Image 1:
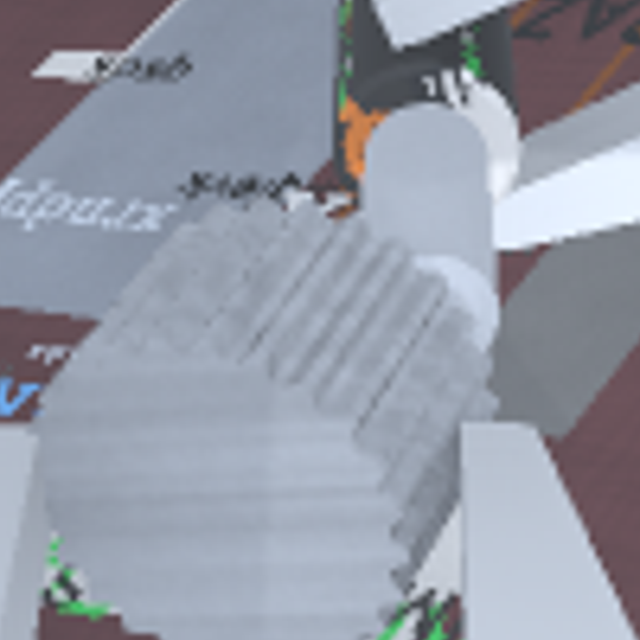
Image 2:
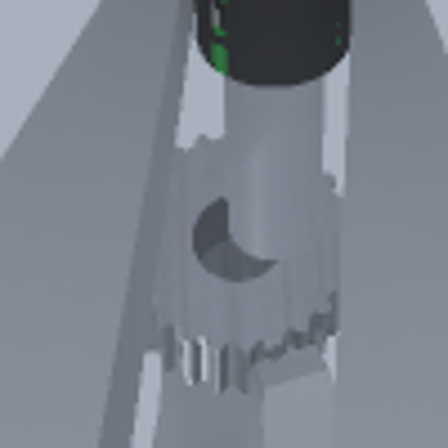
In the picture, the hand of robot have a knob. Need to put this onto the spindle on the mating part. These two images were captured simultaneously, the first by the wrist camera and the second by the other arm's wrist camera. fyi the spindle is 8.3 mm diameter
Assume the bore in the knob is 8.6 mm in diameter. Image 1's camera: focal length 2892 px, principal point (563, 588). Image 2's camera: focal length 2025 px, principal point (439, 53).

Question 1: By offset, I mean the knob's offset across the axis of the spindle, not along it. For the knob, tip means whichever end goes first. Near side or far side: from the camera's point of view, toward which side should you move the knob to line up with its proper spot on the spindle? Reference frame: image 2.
Near side

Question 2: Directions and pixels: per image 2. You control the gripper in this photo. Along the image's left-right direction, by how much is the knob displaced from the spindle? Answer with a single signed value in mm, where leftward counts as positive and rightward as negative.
+3 mm

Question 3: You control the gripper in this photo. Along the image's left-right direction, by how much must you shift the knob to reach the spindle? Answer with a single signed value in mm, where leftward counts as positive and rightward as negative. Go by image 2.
-3 mm

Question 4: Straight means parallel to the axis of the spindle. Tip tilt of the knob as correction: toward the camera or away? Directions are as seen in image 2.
As correction, the tip should be tilted 21° away from the camera.

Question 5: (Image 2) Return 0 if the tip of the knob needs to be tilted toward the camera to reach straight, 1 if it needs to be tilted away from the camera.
1

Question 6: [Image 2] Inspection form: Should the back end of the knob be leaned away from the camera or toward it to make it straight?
The back end should be leaned 21° toward the camera.
